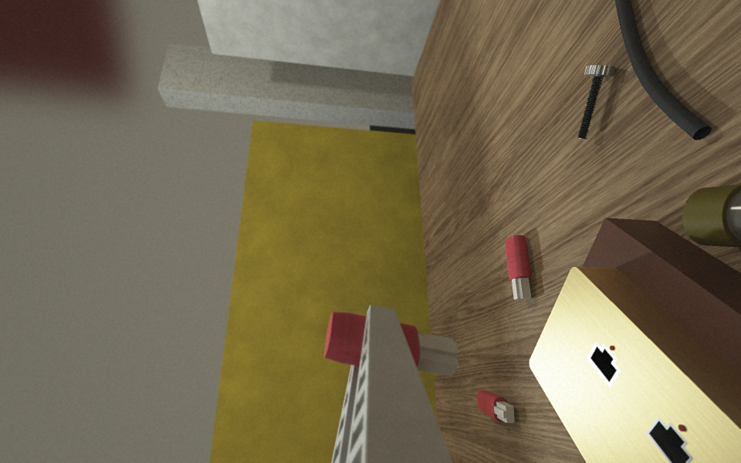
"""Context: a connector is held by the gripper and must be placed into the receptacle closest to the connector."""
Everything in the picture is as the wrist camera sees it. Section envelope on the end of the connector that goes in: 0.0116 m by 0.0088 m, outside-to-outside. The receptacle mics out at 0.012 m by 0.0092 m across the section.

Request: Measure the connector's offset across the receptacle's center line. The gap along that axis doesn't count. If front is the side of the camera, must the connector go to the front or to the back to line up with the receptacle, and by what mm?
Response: To the front, 1 mm.

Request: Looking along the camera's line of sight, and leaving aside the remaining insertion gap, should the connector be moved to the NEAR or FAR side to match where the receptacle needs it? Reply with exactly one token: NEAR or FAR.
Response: NEAR

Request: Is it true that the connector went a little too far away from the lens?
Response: Yes

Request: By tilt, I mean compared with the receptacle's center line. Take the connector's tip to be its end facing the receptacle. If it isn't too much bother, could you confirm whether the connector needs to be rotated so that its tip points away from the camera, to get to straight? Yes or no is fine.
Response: No

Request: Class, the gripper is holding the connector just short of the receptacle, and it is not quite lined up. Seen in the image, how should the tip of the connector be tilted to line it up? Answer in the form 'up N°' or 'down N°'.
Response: up 10°

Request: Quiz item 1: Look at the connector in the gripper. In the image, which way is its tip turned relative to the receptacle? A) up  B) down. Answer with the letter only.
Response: B

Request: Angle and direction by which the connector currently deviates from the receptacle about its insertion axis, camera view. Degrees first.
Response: 6° clockwise

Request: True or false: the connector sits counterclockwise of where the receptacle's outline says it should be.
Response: False.

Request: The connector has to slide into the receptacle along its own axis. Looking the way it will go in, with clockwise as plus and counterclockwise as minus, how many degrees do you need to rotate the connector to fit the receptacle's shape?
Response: -6°

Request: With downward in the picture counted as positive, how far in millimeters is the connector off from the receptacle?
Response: -3 mm

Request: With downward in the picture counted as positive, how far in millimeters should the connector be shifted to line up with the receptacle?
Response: +3 mm

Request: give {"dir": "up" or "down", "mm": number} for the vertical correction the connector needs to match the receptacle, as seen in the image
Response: {"dir": "down", "mm": 3}
